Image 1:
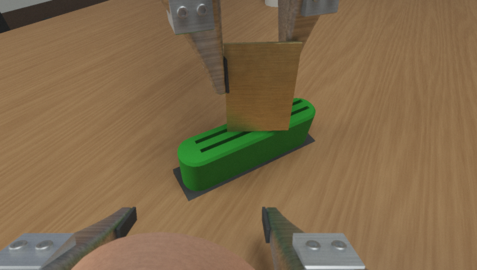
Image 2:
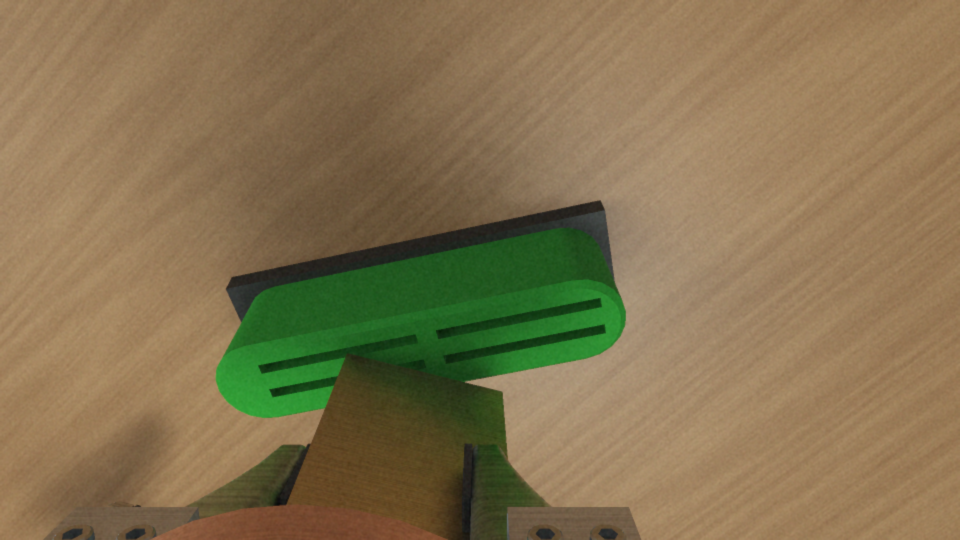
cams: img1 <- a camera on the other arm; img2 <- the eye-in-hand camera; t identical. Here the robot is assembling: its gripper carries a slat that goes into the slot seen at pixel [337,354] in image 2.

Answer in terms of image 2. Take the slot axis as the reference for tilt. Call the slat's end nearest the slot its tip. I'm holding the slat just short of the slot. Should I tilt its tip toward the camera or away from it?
Toward the camera.

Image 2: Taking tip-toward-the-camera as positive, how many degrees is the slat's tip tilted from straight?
-8 degrees

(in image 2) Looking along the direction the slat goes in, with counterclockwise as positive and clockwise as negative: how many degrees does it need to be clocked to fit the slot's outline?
28°

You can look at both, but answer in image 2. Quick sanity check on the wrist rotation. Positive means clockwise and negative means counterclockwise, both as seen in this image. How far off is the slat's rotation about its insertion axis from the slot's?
28°

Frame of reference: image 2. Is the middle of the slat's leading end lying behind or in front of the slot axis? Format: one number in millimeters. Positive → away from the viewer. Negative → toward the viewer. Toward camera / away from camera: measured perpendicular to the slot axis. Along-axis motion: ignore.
1.3

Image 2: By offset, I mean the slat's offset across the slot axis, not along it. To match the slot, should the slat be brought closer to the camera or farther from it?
Closer

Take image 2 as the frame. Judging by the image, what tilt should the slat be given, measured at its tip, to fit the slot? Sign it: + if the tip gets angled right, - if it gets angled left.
-3°

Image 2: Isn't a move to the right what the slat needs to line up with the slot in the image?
No

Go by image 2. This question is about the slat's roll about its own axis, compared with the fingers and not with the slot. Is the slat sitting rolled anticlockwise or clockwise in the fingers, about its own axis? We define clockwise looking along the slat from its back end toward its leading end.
Clockwise
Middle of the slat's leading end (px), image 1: (257, 130)
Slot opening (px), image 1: (223, 131)
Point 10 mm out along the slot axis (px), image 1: (224, 120)
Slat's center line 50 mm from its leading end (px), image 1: (261, 58)
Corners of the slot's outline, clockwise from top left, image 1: (194, 141), (248, 119), (251, 122), (196, 144)
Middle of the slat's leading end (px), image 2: (424, 375)
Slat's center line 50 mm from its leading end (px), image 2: (404, 515)
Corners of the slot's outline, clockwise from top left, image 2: (257, 365), (415, 334), (418, 343), (261, 373)
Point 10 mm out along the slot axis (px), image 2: (330, 379)
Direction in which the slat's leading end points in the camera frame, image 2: [-0.01, -0.34, 0.94]
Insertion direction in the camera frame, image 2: [-0.03, -0.47, 0.88]
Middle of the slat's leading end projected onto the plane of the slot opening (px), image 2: (425, 372)
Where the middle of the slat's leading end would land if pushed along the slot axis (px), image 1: (257, 131)
